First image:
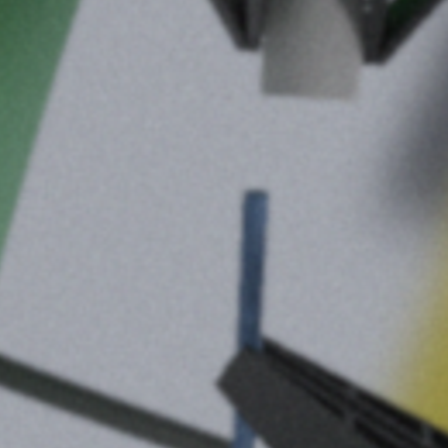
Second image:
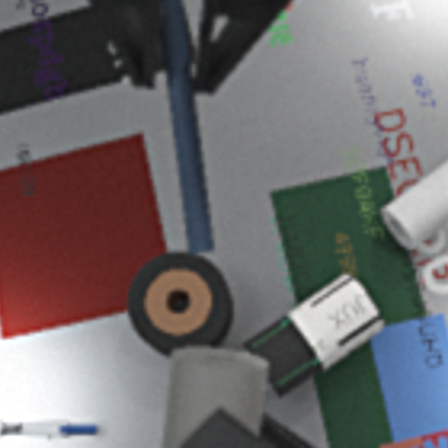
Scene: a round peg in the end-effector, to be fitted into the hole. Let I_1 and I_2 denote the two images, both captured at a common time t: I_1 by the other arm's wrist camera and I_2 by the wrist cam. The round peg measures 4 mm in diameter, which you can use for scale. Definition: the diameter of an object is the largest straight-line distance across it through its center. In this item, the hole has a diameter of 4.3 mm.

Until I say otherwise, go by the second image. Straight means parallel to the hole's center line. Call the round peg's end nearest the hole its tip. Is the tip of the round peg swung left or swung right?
It's swung right.
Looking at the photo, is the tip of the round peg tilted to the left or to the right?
To the right.
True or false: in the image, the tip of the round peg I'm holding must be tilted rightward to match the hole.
False
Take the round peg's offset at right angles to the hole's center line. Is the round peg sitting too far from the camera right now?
Yes
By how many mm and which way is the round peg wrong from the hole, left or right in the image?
4.6 mm left
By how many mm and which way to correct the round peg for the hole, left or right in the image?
4.6 mm right
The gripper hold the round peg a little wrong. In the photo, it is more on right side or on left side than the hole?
Left side
